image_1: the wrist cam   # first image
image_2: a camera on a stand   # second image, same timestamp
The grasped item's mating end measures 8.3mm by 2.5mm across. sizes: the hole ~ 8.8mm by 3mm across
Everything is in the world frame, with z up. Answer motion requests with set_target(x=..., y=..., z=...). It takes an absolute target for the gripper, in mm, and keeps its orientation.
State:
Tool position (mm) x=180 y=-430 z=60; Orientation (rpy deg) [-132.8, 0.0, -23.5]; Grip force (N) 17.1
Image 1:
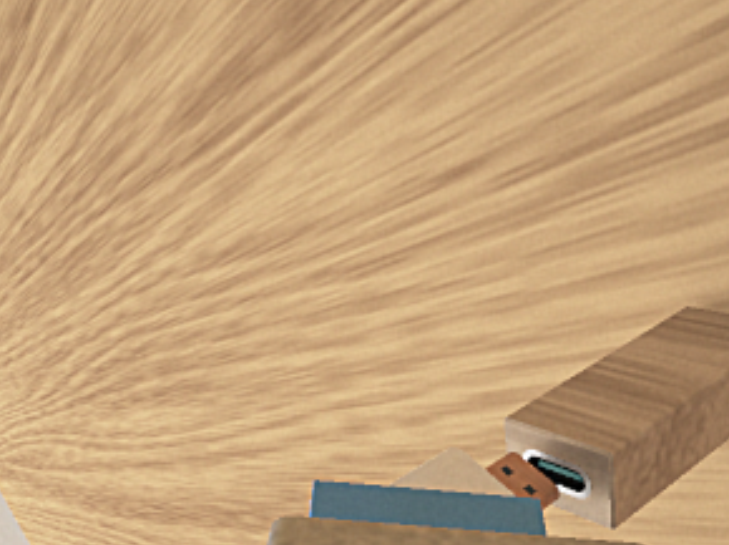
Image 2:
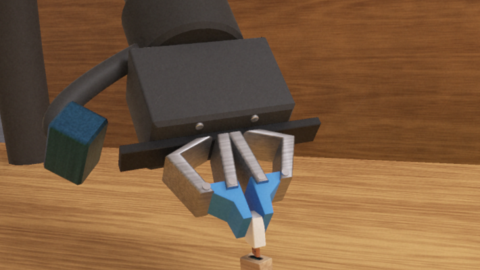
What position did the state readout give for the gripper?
x=180 y=-430 z=60
